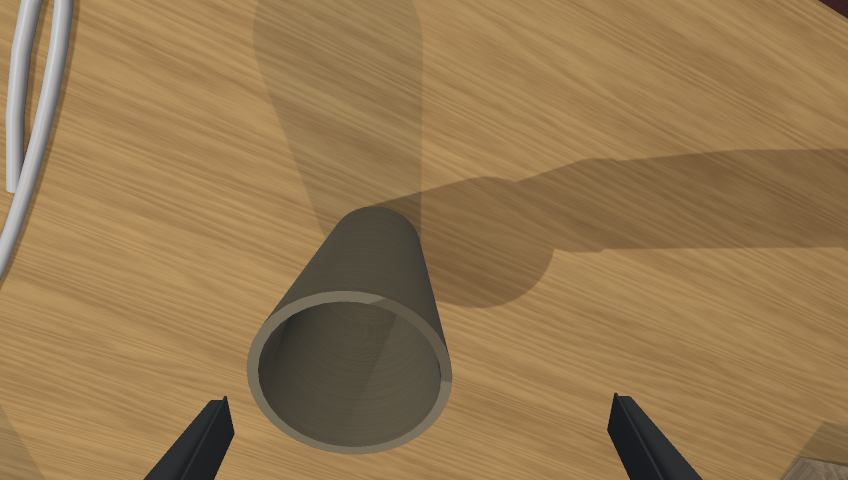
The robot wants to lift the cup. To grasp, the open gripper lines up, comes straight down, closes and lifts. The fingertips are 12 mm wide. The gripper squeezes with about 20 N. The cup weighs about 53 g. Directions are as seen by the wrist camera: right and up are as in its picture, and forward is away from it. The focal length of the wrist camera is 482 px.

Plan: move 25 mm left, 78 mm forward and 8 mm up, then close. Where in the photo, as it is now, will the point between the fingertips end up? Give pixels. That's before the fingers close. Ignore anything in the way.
(361, 324)

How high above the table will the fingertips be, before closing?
50 mm

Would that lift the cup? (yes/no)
yes
